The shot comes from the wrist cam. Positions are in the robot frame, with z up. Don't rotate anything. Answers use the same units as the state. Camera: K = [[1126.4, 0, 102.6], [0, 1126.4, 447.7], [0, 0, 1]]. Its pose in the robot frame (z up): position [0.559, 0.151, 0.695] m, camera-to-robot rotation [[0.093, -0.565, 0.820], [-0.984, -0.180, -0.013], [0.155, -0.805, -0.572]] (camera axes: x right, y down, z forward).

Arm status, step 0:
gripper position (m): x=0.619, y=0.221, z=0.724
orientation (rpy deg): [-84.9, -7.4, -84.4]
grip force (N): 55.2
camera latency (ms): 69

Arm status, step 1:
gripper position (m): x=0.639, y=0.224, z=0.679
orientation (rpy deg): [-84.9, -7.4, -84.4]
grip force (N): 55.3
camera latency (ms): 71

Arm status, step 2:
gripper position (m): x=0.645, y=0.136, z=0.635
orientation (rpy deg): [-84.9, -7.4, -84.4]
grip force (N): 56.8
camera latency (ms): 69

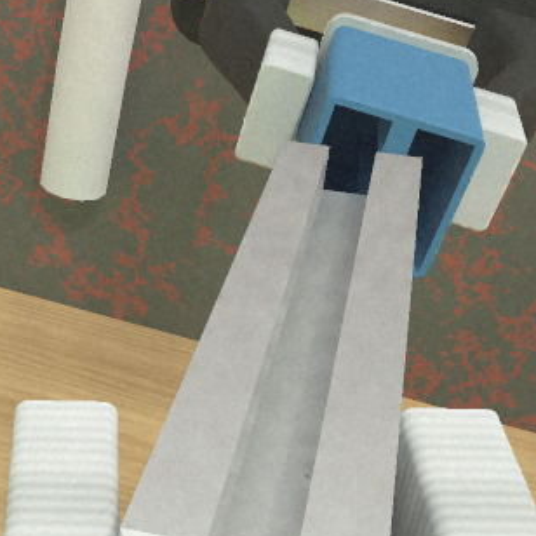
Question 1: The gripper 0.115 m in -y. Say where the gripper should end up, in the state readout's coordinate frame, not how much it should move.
x=0.645, y=0.021, z=0.635

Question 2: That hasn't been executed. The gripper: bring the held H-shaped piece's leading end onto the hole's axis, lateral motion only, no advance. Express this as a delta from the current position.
x=-0.001, y=-0.006, z=-0.001

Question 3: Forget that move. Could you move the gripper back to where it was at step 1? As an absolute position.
x=0.639, y=0.224, z=0.679
